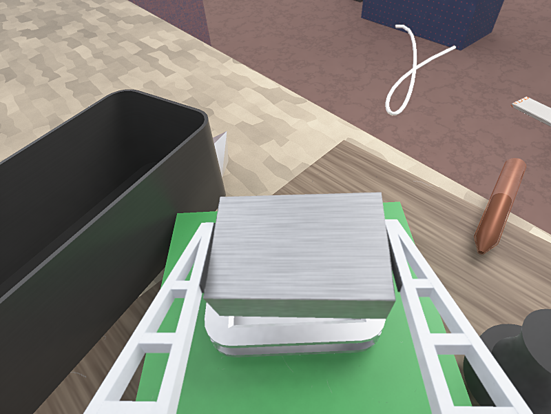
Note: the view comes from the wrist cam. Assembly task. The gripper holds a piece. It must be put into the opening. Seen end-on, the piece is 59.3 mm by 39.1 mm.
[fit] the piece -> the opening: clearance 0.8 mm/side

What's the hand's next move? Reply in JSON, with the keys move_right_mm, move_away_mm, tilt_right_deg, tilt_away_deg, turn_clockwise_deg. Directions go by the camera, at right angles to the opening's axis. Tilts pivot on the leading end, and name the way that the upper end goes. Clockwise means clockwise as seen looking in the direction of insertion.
{"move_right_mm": -3.1, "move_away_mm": 17.0, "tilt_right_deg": 4, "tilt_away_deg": 9, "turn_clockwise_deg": -5}
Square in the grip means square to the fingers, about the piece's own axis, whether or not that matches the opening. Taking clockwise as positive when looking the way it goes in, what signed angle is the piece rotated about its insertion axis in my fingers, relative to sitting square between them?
2°
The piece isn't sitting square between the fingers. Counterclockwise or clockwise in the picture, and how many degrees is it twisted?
Clockwise, 2°
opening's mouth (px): [294, 282]
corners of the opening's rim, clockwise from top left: [237, 252], [347, 247], [361, 318], [232, 323]
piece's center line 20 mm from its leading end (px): [297, 243]
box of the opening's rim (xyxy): [232, 247, 361, 323]
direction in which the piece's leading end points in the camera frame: [0.13, 0.54, 0.83]
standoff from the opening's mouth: 4.26 cm
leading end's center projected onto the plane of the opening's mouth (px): [301, 314]
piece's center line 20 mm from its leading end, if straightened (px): [301, 235]
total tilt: 10 degrees
